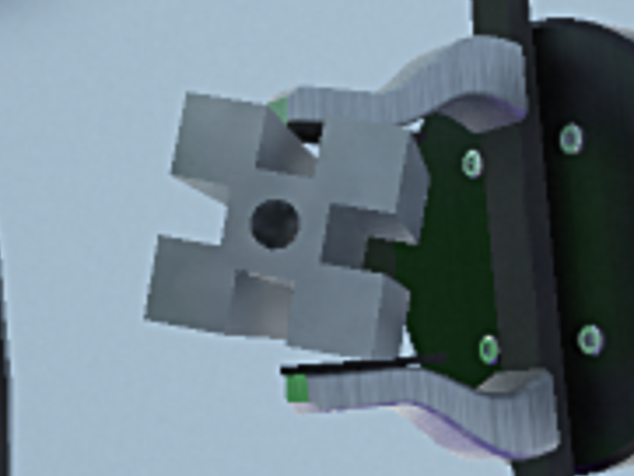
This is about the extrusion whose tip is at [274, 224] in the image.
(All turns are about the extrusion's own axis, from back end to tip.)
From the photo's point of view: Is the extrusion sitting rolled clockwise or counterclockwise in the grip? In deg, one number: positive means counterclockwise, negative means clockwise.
-14.3
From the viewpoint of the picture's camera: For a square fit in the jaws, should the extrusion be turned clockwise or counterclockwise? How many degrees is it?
14.3° counterclockwise
